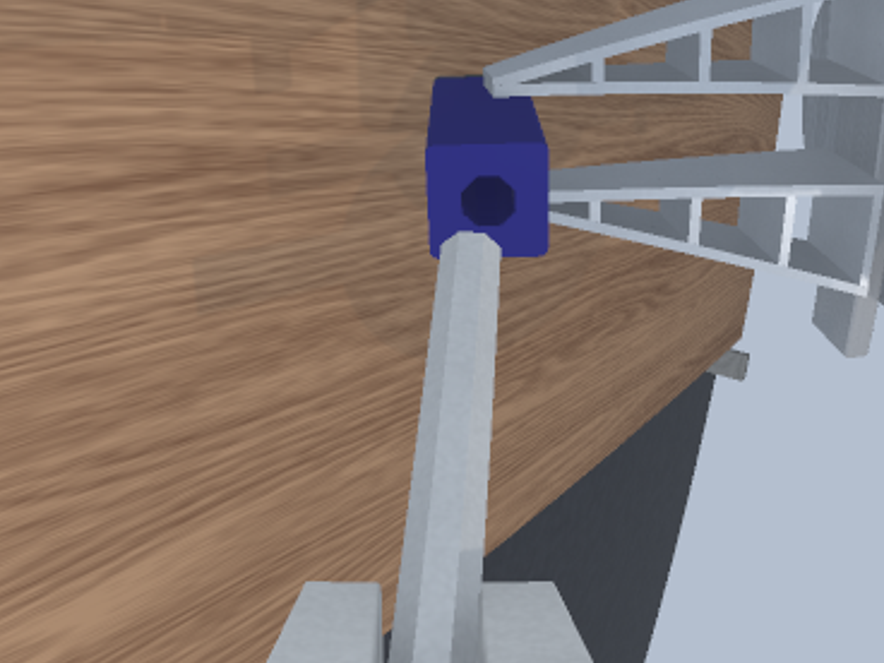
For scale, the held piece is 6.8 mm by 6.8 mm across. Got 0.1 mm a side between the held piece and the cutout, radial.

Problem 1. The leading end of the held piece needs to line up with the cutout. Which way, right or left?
Right
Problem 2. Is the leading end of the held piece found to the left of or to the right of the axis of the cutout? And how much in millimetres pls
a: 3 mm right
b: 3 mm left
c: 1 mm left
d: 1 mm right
b
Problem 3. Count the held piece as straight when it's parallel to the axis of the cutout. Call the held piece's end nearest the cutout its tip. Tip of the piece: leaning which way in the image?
Right
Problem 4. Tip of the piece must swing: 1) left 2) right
1
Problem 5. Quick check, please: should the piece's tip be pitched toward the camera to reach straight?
No
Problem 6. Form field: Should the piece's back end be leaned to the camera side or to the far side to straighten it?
The back end should be leaned 16° to the camera side.
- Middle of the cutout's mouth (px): (488, 202)
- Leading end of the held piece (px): (470, 255)
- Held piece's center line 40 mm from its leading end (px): (442, 559)
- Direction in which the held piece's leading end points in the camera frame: [0.09, -0.69, 0.71]
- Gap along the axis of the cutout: 17 mm
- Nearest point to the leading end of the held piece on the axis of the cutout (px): (492, 254)
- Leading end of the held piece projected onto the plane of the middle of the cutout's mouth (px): (469, 203)
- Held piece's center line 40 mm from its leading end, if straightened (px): (476, 468)
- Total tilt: 17 degrees
